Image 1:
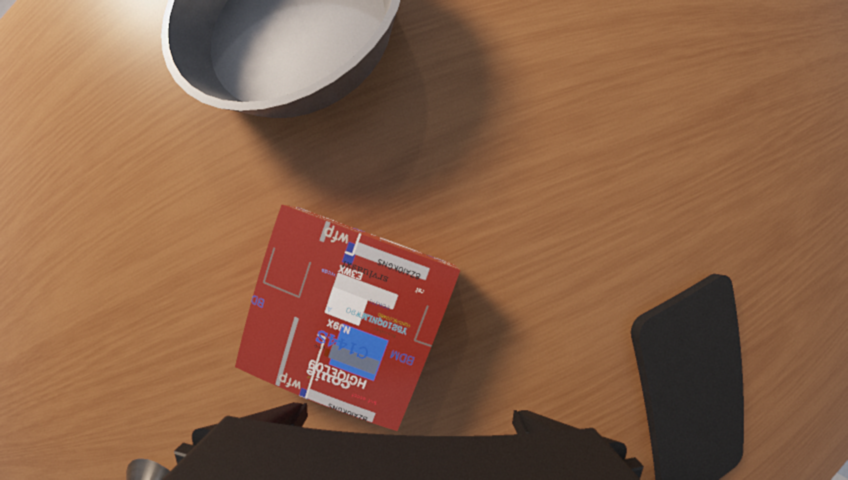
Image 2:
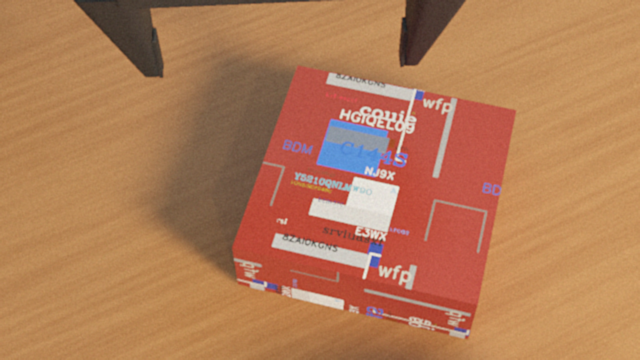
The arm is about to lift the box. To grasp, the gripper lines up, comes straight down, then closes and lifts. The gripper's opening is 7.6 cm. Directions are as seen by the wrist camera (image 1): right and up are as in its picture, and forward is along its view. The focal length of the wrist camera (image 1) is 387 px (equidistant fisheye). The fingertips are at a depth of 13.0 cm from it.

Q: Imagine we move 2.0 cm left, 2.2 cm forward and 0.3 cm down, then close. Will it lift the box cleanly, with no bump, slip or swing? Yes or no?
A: No
